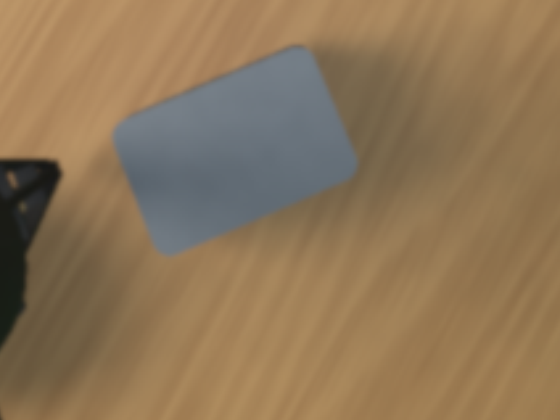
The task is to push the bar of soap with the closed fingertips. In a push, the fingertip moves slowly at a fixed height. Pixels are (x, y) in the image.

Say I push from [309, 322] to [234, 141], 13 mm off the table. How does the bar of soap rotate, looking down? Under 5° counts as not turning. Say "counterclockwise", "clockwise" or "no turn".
no turn
